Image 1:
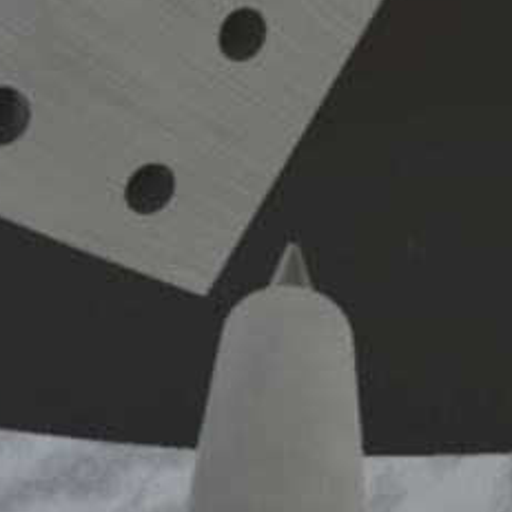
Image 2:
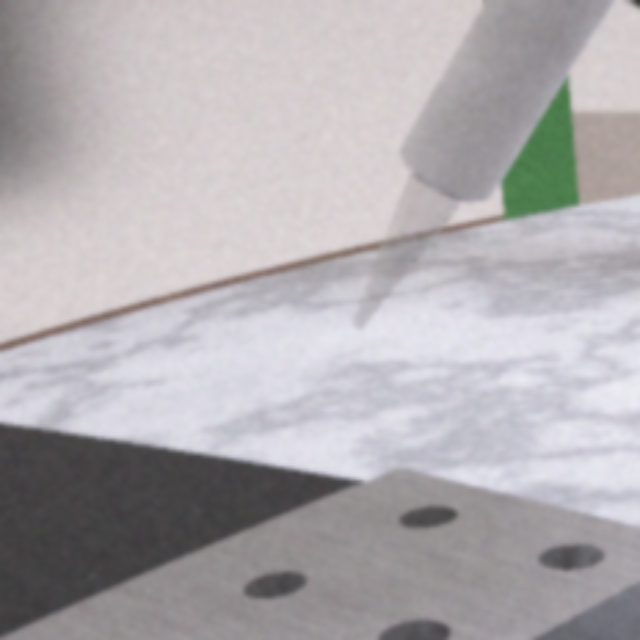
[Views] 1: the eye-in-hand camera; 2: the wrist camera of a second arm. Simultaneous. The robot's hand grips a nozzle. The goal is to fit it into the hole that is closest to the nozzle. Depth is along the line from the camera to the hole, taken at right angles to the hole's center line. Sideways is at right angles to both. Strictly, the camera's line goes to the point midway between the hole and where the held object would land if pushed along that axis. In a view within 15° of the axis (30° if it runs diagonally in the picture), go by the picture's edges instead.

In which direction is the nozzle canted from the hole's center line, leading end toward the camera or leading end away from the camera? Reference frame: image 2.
away

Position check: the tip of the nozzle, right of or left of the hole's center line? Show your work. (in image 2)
Leading end at (357, 326), hole at (428, 517)
Gap along the axis ≈ 27.9 mm
Pushed straight in, it lands at (384, 525)
Its miss has a component of 45.0 px left
Scale that way ≈ 7.34 px/mm
Offset = 45.0 / 7.34 = 6.1 mm
Final answer: left
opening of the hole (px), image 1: (150, 189)
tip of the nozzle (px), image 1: (293, 248)
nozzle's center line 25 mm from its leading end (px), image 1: (286, 345)
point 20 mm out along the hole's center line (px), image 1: (220, 250)
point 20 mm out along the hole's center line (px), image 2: (411, 376)
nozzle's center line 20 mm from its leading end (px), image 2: (428, 201)
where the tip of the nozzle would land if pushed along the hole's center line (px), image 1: (184, 164)
